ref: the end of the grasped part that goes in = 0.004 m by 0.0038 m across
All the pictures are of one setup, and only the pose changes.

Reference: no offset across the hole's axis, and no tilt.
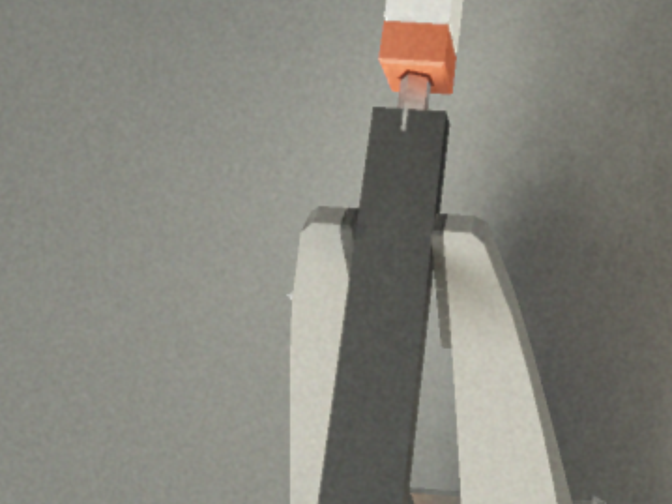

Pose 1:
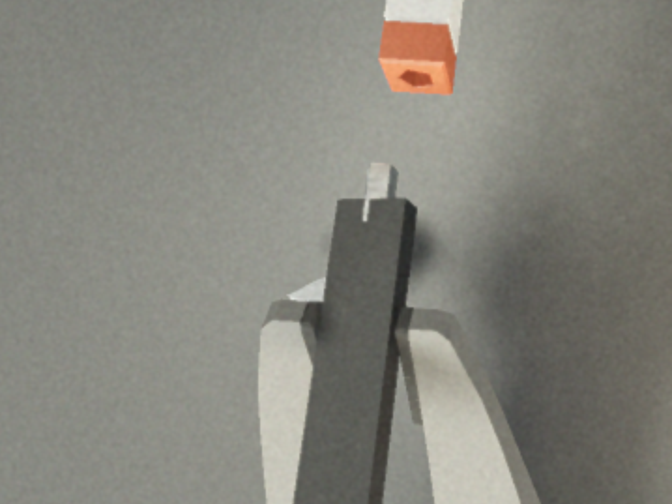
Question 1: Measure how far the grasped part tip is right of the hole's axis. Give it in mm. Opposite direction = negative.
-2.9
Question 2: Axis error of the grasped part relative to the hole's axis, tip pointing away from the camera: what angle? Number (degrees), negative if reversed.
0
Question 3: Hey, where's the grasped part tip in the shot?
(382, 168)
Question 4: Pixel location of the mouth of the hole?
(416, 79)
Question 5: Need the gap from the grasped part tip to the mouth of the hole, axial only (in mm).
12.1 mm

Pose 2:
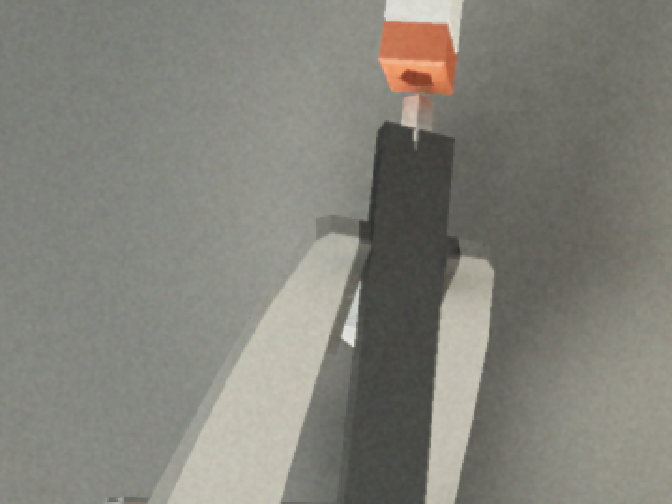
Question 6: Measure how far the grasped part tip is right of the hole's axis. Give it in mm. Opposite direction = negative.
0.7
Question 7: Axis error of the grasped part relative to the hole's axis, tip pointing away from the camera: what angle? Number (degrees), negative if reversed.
2
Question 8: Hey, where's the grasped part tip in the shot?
(419, 101)
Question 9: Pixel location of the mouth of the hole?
(416, 79)
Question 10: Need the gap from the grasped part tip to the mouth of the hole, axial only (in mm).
2.0 mm

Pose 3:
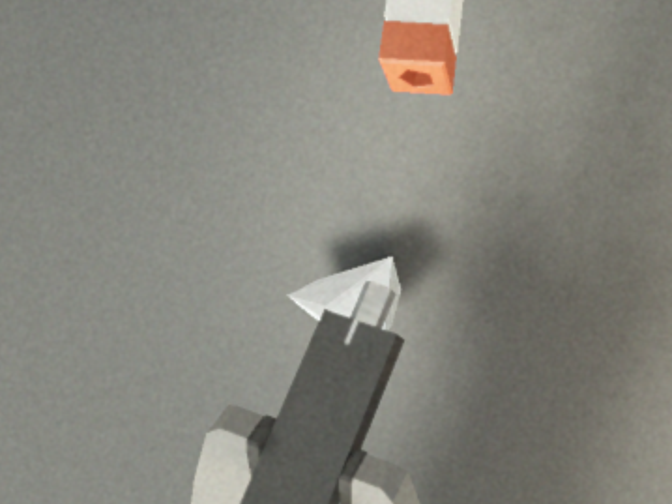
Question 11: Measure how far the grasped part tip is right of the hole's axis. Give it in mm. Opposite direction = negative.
-1.1
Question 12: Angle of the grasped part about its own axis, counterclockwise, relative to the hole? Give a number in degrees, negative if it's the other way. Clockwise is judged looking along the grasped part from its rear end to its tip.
4
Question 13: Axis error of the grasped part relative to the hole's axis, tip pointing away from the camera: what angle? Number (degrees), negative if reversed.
-4
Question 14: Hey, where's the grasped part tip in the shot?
(380, 286)
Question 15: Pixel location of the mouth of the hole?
(416, 79)
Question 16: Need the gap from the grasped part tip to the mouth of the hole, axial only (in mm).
28.6 mm

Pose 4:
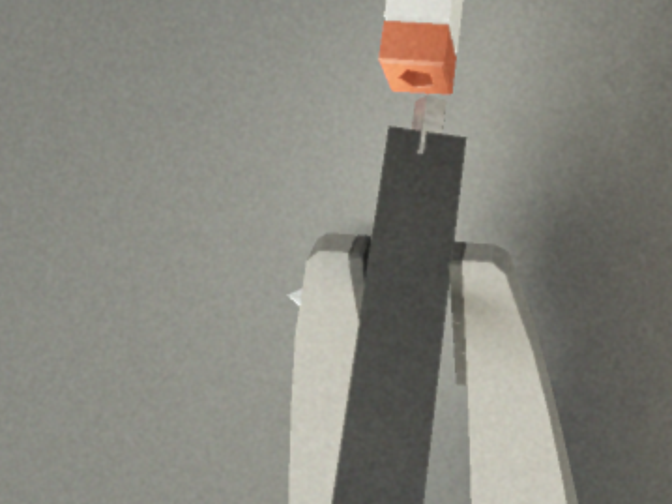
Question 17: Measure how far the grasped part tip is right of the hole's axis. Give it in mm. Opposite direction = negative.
2.3
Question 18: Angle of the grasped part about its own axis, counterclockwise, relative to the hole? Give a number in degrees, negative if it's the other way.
-10
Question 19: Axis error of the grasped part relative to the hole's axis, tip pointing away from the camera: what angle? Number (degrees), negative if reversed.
2
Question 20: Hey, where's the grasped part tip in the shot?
(432, 103)
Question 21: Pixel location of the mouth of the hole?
(416, 79)
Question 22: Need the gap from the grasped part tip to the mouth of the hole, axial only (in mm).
5.3 mm

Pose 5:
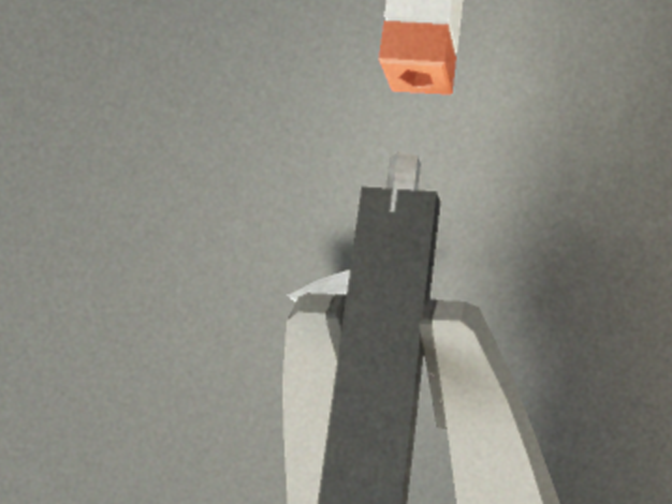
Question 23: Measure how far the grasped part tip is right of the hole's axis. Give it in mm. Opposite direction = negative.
-0.1
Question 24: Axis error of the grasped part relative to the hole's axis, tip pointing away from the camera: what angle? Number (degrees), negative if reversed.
0
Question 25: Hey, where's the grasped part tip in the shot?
(406, 158)
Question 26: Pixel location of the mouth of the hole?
(416, 79)
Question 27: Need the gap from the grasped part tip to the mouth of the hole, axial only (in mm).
11.1 mm

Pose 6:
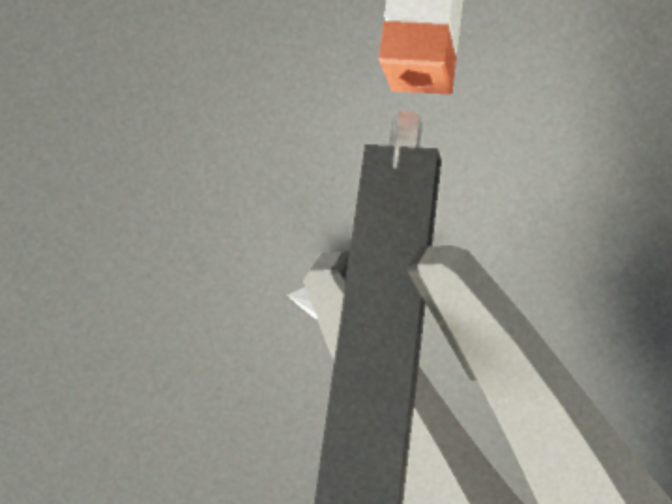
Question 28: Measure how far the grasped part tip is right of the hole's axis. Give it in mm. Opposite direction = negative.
-0.4
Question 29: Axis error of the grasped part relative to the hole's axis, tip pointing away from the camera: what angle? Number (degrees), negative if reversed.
0
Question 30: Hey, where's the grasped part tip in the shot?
(408, 117)
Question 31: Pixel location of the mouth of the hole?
(416, 79)
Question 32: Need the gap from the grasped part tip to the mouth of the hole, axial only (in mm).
5.0 mm

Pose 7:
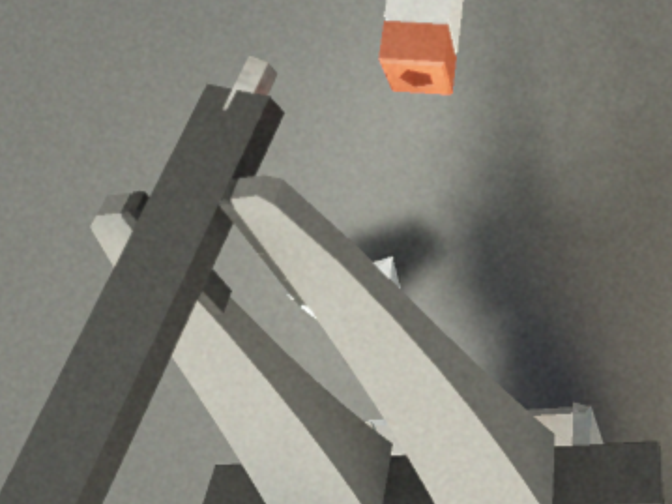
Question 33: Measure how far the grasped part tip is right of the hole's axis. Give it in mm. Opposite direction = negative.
-19.2
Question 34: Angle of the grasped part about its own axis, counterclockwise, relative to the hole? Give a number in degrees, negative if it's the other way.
11
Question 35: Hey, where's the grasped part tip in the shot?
(262, 65)
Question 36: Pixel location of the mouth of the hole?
(416, 79)
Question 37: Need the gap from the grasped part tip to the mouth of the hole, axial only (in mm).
1.1 mm
